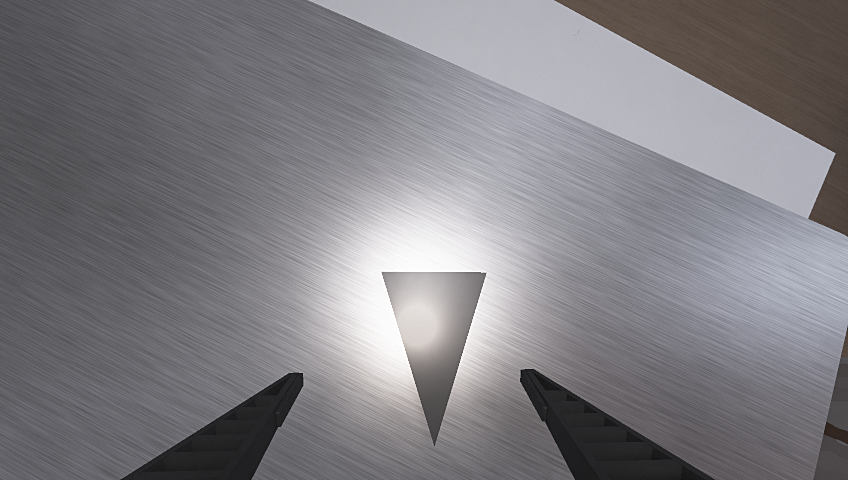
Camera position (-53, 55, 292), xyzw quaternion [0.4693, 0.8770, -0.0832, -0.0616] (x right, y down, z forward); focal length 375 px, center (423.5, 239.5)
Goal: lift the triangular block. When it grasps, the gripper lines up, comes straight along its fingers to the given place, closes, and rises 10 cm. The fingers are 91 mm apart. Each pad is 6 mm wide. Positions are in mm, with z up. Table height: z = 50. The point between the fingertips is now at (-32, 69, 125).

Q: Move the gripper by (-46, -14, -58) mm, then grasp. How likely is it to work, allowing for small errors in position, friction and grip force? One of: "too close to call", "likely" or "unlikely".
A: too close to call

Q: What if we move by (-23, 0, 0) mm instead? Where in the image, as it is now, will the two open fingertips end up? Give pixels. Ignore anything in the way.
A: (337, 330) and (547, 327)

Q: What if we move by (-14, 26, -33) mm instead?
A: (381, 374) and (559, 371)
